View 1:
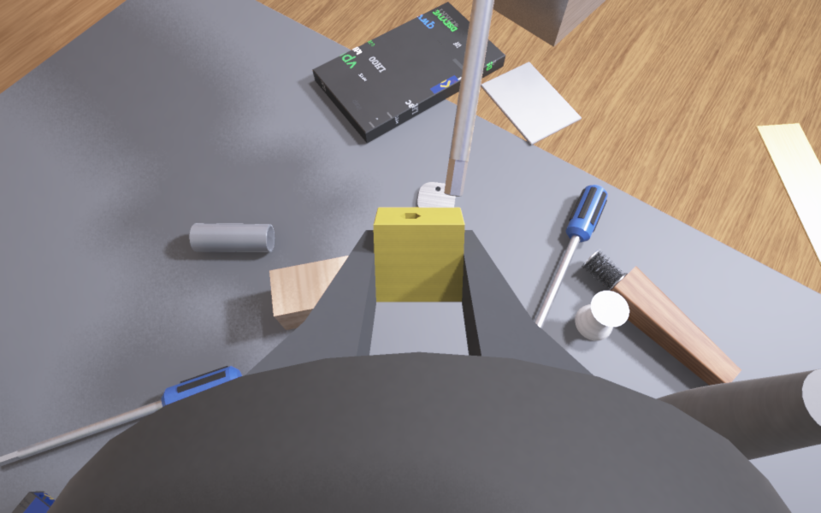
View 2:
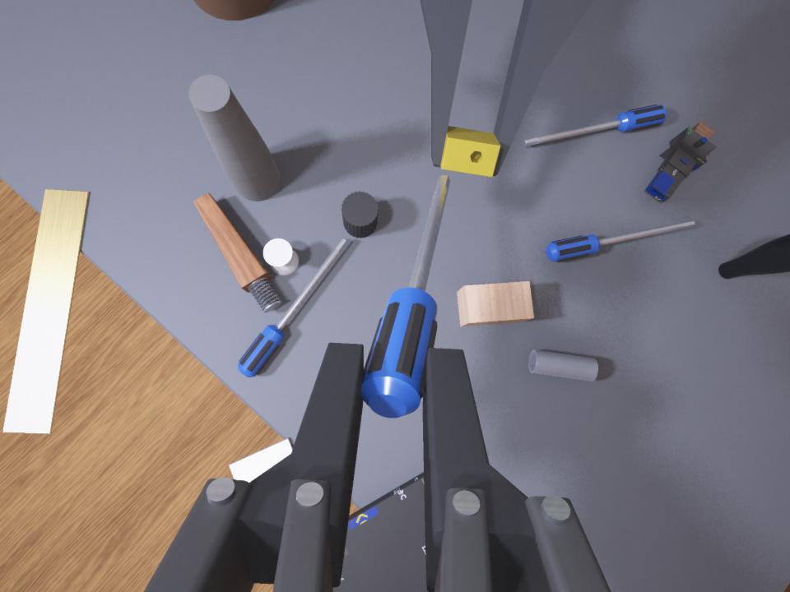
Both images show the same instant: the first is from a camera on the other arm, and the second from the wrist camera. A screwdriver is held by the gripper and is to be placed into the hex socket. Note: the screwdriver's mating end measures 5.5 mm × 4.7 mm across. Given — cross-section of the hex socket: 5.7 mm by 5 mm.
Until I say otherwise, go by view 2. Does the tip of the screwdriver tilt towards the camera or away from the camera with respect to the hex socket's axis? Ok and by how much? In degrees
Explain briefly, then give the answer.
Tip at [444, 179]
50 mm back along its center line: [428, 242]
If it were straight, that would be at [452, 226]
The difference has a component of 9.6 px away from the camera
At about 2.55 px/mm, that's 9.6 / 2.55 = 3.8 mm
Its tail end leans asin(3.8 / 50) = 4° that way, so its tip points towards the camera
Answer: Towards, 4 degrees

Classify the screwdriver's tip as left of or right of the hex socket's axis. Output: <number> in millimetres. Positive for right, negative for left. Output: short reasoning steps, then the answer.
Tip at [444, 179], hex socket at [476, 157]
Gap along the axis ≈ 2.3 mm
Pushed straight in, it lands at [444, 178]
Its miss has a component of 36.6 px left
Scale that way ≈ 2.32 px/mm
Offset = 36.6 / 2.32 = 15.8 mm
Answer: -15.8

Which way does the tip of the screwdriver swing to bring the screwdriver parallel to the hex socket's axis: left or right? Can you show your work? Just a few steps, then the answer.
Tip at [444, 179]
50 mm back along its center line: [428, 242]
If it were straight, that would be at [452, 226]
The difference has a component of 27.0 px left
At about 2.81 px/mm, that's 27.0 / 2.81 = 9.6 mm
Its tail end leans asin(9.6 / 50) = 11° that way, so its tip points right
Answer: Left

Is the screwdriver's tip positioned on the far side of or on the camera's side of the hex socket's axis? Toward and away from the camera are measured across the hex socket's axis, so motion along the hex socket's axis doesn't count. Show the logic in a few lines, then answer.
View 2: tip at [444, 179], hex socket at [476, 157]
View 1: tip at [453, 195], hex socket at [410, 215]
Let g be the gap along the axis, d the offset away from view 2's camera, and s the offset to the right in view 2
s ≈ -15.8 mm
In view 2 it looks 3.4 mm out along the axis: 0.3 g + 0.95 d + 0.11 s = 3.4
In view 1 it looks 5.8 mm out along the axis: 0.95 g + 0.29 d - 0.14 s = 5.8
Solving: g = 2.4 mm, d = 4.7 mm
Answer: Far side
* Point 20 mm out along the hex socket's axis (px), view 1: [409, 138]
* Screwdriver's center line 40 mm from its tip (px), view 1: [476, 44]
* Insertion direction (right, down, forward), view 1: [0.00, 0.92, 0.39]
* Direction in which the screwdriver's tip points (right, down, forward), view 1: [-0.14, 0.96, 0.24]
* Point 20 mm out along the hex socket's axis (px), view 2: [481, 171]
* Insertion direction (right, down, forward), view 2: [0.03, -0.54, 0.84]
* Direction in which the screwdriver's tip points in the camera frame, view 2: [0.19, -0.64, 0.75]
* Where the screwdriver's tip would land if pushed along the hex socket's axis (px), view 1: [452, 203]
